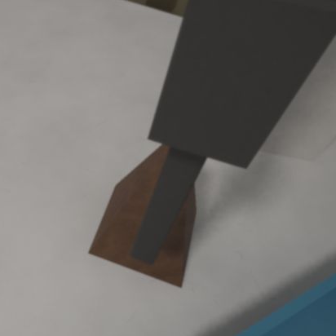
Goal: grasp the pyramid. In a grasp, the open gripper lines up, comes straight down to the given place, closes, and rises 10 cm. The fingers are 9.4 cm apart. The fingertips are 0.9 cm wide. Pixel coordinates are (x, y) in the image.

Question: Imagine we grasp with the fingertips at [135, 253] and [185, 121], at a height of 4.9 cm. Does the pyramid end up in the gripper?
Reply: Yes.
